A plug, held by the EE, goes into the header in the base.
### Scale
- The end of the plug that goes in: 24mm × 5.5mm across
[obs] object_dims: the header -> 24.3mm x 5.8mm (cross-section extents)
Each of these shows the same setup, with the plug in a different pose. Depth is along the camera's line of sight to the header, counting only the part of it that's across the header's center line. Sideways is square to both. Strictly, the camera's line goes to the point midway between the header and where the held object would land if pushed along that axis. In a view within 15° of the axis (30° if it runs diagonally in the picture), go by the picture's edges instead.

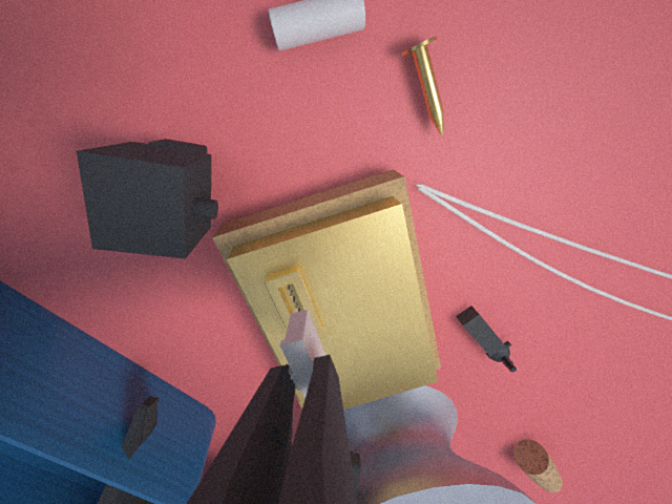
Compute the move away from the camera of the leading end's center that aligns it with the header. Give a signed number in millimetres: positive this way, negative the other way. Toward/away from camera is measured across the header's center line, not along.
3.7
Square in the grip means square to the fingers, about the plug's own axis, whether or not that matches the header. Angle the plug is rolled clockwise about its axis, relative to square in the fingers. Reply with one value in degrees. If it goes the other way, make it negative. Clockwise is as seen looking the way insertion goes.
0.0

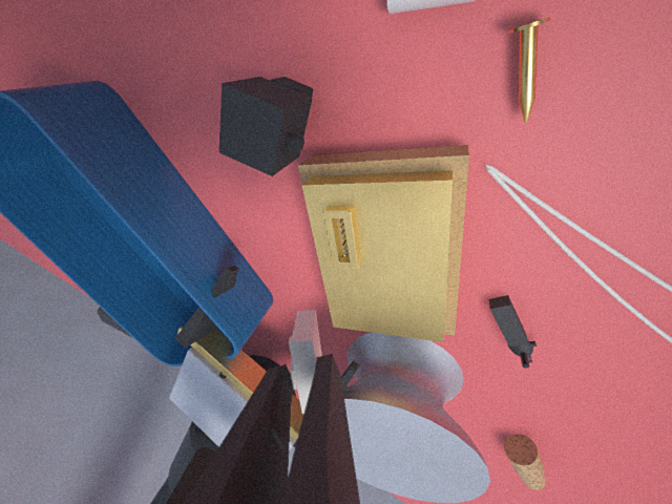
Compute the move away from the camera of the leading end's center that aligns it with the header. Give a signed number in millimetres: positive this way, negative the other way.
4.6
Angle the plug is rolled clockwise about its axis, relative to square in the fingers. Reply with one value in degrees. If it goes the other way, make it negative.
11.6

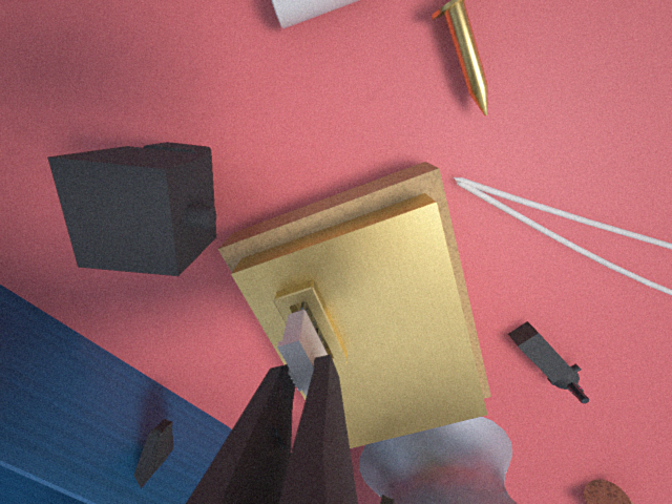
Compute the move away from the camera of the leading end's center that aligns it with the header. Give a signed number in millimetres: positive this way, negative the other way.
0.0
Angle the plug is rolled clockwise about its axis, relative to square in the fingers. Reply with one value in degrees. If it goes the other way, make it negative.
-4.0

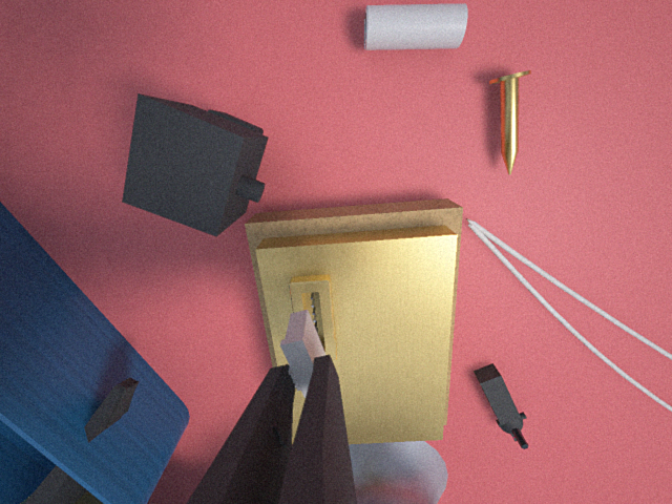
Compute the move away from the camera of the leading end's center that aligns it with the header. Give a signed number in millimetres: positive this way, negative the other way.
0.0
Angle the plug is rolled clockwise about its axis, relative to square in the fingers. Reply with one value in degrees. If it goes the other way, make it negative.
0.0

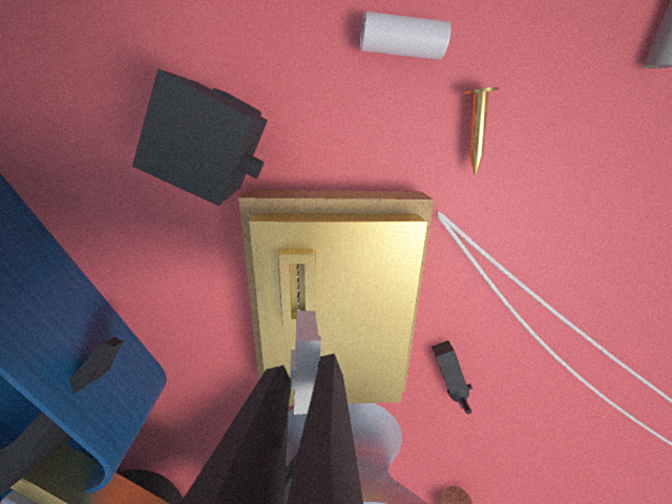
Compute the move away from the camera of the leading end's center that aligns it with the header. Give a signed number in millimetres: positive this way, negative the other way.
-2.7
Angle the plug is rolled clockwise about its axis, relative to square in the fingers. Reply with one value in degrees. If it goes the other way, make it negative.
21.8

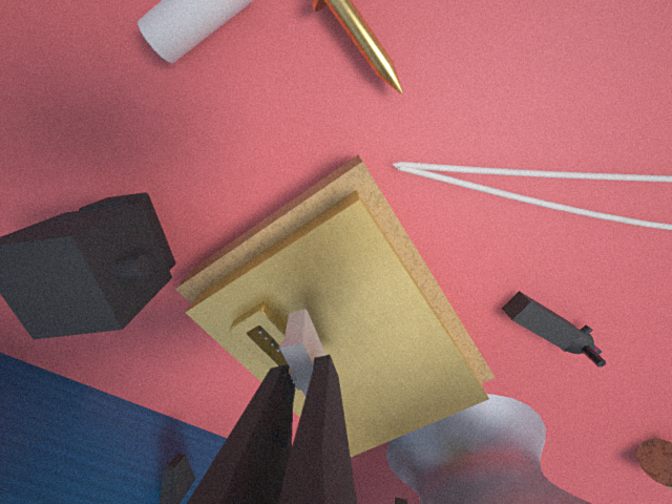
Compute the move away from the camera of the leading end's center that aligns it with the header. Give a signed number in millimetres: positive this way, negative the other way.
8.0
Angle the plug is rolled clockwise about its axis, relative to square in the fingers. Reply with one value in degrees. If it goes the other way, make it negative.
0.0

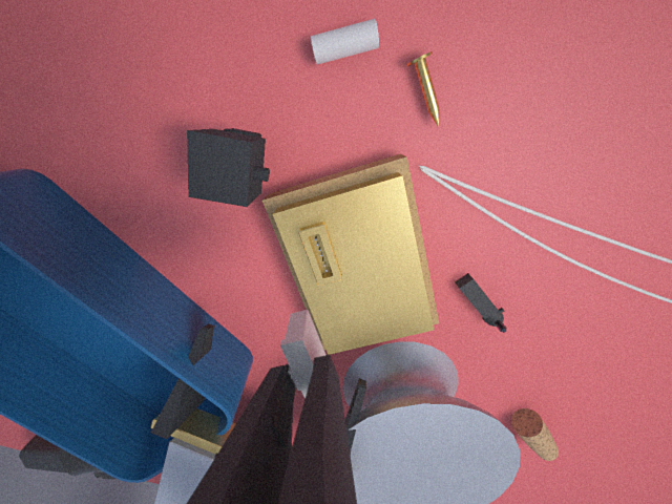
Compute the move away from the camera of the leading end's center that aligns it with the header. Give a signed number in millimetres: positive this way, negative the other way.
0.0
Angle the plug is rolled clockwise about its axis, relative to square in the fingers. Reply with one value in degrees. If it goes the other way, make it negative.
0.0

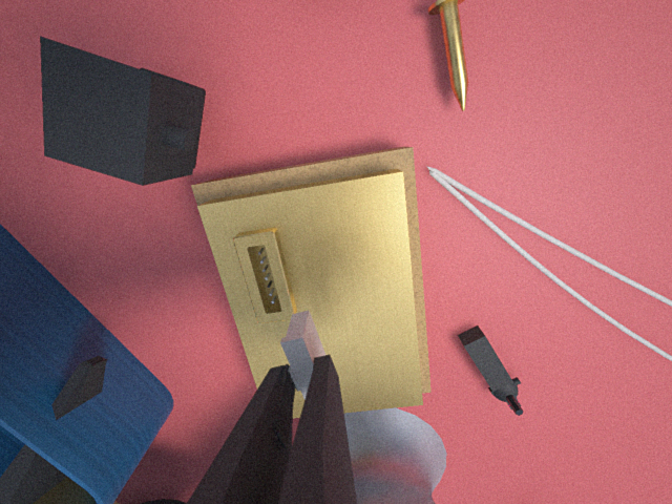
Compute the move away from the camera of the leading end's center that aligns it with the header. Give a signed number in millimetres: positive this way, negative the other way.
-10.2
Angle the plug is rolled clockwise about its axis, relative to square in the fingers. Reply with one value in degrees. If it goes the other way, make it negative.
0.0
